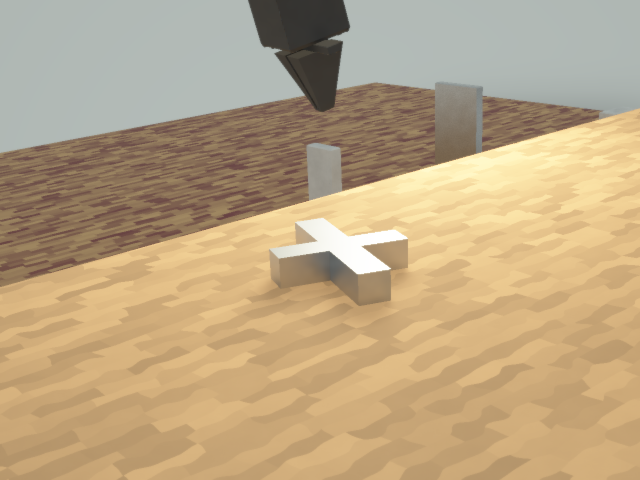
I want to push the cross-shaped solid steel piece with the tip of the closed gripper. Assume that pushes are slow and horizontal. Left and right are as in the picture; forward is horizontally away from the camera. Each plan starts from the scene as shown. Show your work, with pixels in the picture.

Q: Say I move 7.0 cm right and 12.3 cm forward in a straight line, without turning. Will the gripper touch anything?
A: Path of the gripper's tip: [325, 109] to [405, 80]
Height above the table: 17.0 cm to 17.0 cm
Nothing is in the way.
Answer: No.

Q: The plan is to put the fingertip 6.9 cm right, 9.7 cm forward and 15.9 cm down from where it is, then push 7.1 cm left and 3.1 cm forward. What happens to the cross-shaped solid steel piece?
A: Center of mass: [339, 258]
Path: [408, 262] to [329, 254]
Looking along the push, its line passes 1.6 cm right of the center of mass.
Pushing on the right turns it counterclockwise.
Answer: It slides, and turns counterclockwise by about 20° (seen from above).

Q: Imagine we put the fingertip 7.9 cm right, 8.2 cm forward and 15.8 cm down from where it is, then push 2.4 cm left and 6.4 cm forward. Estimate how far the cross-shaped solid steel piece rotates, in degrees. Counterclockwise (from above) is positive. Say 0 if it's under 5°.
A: Center of mass: [339, 258]
Path: [421, 266] to [389, 244]
Looking along the push, its line passes 5.9 cm right of the center of mass.
Pushing on the right turns it counterclockwise.
Answer: 30
